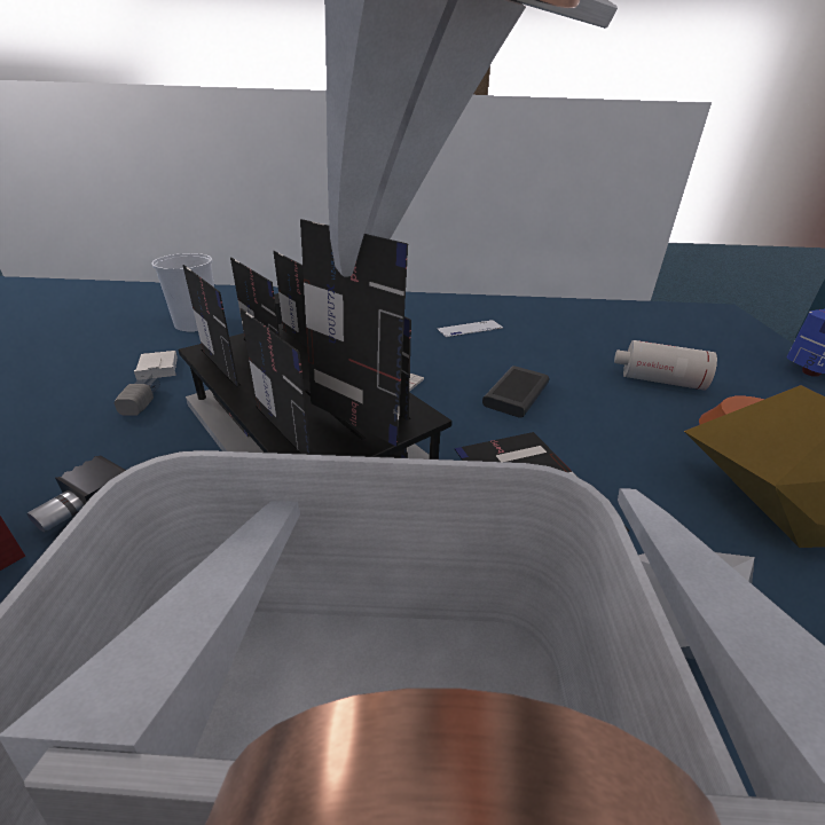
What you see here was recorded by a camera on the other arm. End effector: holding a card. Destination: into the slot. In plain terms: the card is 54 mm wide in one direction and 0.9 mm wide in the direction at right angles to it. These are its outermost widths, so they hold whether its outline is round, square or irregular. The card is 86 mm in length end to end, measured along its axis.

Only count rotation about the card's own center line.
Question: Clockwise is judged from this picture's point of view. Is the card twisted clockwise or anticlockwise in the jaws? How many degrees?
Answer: 14.0° anticlockwise
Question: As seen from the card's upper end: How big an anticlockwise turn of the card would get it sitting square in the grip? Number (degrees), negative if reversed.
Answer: -14.0
